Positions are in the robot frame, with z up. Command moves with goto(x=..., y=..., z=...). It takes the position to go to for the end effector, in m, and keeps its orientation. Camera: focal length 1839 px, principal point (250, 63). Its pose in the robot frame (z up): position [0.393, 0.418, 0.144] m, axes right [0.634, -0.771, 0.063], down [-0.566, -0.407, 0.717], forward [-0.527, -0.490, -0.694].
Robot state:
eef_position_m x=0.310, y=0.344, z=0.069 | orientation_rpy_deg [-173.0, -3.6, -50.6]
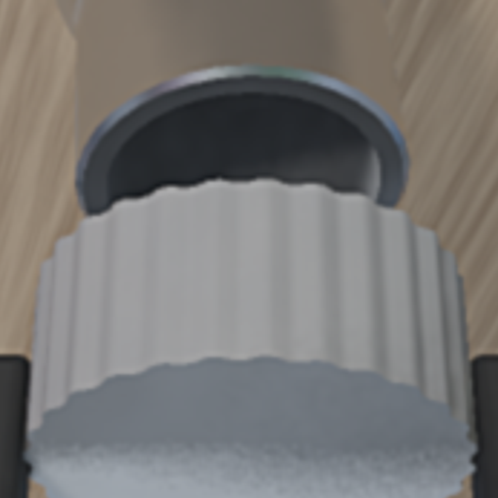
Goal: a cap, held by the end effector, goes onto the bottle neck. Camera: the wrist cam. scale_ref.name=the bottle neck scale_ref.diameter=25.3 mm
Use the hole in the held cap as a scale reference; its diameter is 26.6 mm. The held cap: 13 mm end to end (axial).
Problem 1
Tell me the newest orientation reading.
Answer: [-173.0, -3.6, -50.6]
